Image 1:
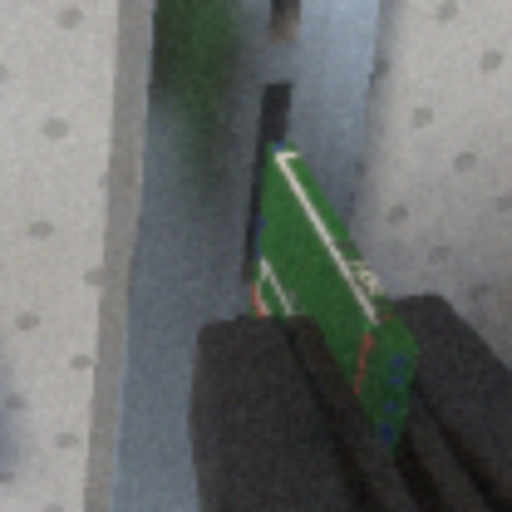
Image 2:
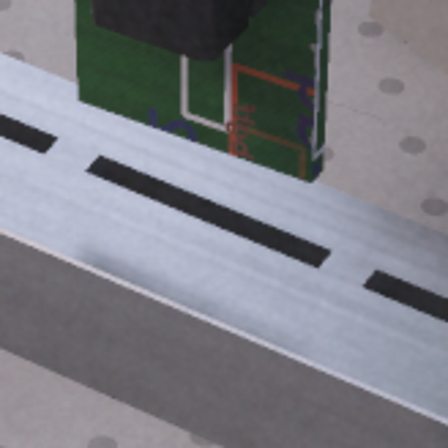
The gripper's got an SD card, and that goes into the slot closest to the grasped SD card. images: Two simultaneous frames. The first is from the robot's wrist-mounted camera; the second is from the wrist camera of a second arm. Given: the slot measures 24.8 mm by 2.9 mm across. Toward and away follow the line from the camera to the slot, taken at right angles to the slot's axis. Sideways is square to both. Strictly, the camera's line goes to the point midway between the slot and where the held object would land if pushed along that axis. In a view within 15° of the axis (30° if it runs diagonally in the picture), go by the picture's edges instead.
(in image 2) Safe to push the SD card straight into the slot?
Not yet. Swing the SD card's rear end 3° to the right, pivoting on its leading end. Move the SD card 1.3 mm to the right and 2.4 mm away from the viewer. Then slide it straight in.
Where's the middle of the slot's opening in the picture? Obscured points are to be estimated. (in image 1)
[265, 187]
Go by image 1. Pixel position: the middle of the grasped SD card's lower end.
[266, 249]
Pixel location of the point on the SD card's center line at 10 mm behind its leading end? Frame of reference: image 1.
[297, 310]
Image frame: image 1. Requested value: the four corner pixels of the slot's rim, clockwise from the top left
[263, 83], [292, 81], [267, 280], [240, 283]
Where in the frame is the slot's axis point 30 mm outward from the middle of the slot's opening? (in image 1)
[361, 384]
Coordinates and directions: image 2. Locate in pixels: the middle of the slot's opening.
[207, 210]
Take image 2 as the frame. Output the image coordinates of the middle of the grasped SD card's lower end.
[198, 137]
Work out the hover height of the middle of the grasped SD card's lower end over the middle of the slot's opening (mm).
10.1 mm
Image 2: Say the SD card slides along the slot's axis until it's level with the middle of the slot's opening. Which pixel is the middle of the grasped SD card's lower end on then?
[192, 226]
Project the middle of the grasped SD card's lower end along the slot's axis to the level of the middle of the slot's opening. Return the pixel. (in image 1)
[239, 189]
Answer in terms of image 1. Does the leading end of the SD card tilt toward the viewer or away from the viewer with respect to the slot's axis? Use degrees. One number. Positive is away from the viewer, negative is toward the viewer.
3
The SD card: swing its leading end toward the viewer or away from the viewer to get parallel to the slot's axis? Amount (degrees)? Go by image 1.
Toward, 3°
